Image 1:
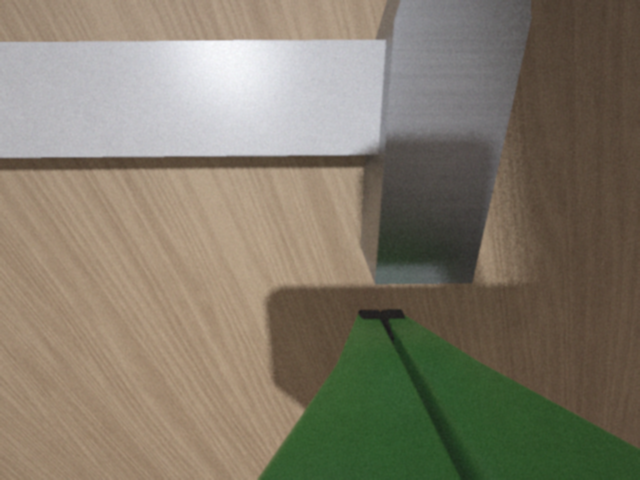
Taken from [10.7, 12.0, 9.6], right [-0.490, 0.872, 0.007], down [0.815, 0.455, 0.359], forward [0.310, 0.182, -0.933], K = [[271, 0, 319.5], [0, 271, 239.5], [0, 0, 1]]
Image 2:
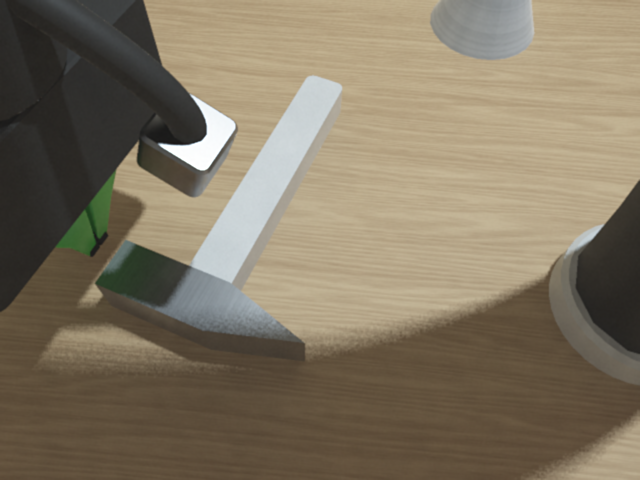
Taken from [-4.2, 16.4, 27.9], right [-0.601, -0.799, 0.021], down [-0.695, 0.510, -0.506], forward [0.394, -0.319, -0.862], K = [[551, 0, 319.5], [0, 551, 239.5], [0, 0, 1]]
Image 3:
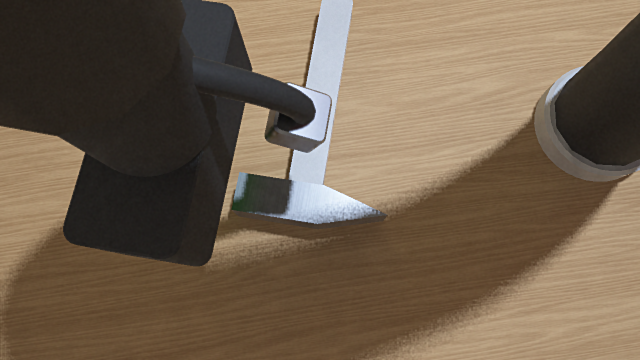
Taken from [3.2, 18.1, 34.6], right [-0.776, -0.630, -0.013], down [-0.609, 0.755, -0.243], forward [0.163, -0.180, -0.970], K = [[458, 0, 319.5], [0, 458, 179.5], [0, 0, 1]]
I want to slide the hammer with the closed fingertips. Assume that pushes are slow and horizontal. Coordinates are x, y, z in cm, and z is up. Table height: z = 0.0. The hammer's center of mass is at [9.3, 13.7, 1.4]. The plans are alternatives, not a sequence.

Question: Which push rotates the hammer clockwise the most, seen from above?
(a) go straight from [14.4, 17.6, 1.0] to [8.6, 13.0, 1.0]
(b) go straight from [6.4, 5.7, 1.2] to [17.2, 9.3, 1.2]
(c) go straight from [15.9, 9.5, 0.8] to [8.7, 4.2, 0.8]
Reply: (c)

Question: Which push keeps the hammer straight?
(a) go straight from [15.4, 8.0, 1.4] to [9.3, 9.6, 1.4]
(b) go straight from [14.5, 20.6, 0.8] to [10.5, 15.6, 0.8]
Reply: (b)

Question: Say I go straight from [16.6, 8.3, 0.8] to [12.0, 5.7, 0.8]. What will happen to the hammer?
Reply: It slides, and turns clockwise by about 20° (seen from above).

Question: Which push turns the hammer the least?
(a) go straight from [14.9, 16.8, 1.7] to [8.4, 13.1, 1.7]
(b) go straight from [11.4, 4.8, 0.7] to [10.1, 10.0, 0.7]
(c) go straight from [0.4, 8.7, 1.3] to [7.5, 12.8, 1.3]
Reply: (a)
